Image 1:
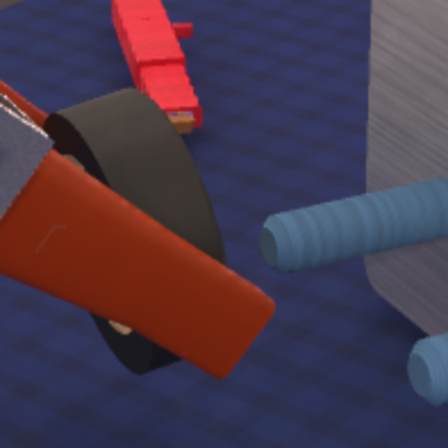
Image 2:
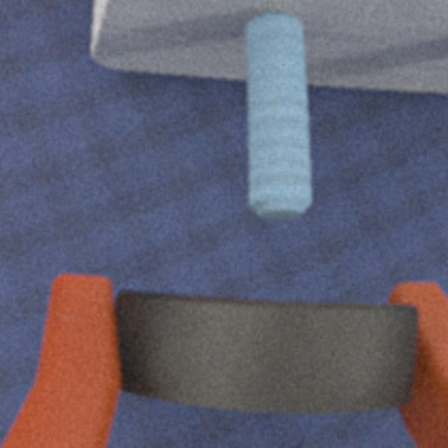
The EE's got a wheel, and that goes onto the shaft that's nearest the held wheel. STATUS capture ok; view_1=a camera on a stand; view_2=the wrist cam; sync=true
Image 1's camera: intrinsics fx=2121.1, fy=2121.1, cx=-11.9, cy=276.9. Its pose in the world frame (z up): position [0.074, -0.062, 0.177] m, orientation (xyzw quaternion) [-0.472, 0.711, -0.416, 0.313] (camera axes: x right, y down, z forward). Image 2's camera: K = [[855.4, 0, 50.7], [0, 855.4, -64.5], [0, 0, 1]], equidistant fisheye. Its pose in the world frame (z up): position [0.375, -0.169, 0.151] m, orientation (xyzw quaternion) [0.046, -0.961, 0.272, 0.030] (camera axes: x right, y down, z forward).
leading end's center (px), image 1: (174,217)
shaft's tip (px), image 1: (268,246)
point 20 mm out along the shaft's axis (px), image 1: (149,274)
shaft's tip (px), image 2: (280,214)
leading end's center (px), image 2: (268,300)
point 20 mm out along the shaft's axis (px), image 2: (281,347)
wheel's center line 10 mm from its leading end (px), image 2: (261,371)
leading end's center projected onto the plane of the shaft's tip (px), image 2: (267,203)
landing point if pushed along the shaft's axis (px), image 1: (256,198)
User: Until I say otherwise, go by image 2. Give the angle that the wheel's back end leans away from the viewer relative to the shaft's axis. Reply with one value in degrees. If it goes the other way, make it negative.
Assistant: 8
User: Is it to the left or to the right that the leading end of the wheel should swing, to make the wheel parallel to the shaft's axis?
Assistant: left
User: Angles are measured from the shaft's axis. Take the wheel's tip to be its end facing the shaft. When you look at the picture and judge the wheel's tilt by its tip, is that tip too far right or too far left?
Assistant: The tip is too far right.
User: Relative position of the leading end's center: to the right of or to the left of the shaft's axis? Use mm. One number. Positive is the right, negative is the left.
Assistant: -1.9
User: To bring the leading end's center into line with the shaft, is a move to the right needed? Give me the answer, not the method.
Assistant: yes
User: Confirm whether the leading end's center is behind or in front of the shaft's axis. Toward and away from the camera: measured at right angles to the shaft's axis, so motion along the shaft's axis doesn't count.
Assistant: in front
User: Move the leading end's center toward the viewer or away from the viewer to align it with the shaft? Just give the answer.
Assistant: away
